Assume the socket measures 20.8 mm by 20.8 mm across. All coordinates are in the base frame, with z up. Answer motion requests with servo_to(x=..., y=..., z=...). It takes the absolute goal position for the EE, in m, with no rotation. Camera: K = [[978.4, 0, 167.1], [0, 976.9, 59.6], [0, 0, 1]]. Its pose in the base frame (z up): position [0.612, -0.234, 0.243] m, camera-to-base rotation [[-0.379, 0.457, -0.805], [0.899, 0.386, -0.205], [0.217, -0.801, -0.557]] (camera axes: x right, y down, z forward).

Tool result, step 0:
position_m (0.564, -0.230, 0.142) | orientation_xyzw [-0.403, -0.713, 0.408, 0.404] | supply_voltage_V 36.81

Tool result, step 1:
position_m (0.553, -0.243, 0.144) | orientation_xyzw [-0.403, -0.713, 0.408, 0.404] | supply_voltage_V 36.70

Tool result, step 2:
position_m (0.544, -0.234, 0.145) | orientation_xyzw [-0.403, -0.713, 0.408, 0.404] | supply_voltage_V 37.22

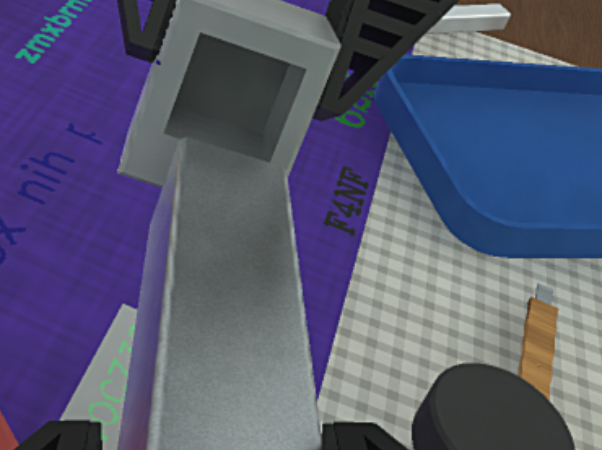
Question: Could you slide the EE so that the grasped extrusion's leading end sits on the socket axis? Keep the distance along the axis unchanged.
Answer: servo_to(x=0.539, y=-0.236, z=0.159)
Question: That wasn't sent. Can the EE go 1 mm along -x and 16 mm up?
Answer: servo_to(x=0.543, y=-0.234, z=0.161)
